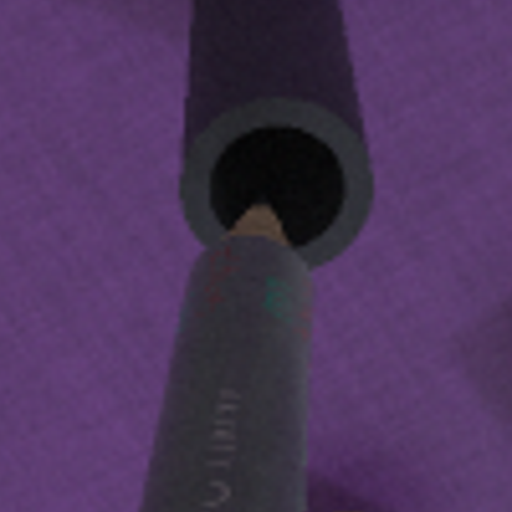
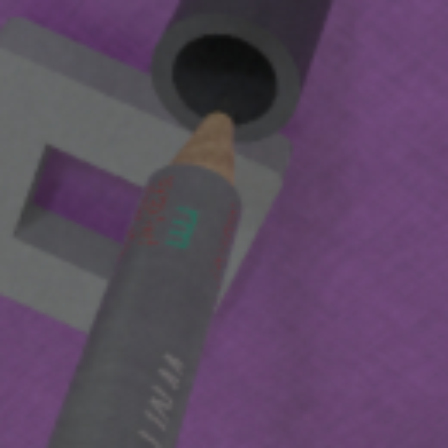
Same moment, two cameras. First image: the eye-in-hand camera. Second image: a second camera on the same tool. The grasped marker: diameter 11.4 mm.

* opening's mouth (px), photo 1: (277, 188)
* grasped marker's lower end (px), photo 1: (262, 201)
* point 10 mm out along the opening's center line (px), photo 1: (279, 233)
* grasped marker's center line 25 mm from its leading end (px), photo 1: (245, 327)
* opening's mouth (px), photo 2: (224, 80)
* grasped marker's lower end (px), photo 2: (226, 100)
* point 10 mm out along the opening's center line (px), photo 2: (204, 125)
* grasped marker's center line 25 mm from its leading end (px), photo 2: (180, 238)
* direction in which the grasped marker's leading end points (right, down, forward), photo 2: [0.22, -0.58, 0.78]
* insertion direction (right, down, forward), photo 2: [0.26, -0.53, 0.81]
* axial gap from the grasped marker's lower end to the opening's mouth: 2 mm
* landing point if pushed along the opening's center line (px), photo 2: (230, 89)
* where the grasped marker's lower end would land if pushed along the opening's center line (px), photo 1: (262, 191)
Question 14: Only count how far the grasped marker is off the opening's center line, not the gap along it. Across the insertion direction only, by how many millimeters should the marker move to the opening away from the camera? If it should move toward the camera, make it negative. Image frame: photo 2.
-1 mm
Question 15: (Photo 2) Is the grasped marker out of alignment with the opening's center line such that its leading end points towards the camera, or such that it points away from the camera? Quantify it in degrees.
2.9° towards
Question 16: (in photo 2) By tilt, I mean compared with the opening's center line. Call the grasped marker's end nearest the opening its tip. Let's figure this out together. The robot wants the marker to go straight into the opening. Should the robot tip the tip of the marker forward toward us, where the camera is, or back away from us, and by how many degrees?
Back away from us, 2.9 degrees.
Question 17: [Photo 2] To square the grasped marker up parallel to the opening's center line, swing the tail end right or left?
left
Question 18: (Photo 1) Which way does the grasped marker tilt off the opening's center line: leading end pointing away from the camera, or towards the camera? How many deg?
0.0°
